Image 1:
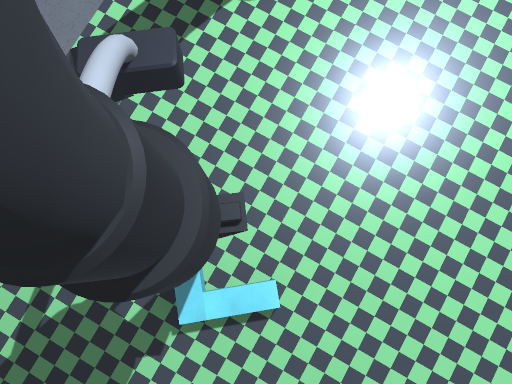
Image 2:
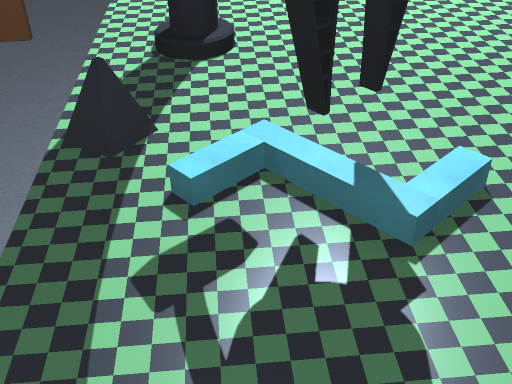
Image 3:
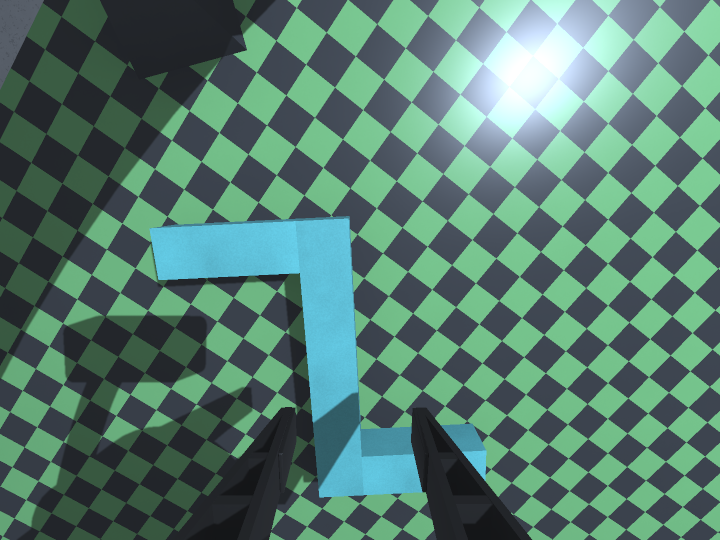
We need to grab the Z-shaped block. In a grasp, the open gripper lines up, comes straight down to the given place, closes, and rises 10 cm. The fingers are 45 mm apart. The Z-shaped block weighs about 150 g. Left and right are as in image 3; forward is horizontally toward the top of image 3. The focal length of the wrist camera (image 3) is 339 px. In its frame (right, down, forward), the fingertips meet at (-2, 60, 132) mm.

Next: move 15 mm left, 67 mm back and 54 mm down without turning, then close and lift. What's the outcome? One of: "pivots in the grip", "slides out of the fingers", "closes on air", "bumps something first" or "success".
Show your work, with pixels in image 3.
Open fingertips: (291, 465) and (368, 465)
Their height above the table: 12 mm
Way in: a finger hits the Z-shaped block at (371, 468).
Answer: bumps something first

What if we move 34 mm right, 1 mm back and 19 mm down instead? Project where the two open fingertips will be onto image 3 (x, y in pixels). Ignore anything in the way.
(381, 397) and (481, 397)

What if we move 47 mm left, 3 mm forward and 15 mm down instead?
(191, 396) and (296, 396)

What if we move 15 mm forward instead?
(294, 390) and (412, 390)

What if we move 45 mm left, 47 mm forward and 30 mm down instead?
(203, 288) and (304, 289)

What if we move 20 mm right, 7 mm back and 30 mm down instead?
(349, 396) and (442, 396)

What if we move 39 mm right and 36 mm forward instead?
(399, 338) and (520, 338)

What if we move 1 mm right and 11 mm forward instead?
(297, 399) and (414, 400)
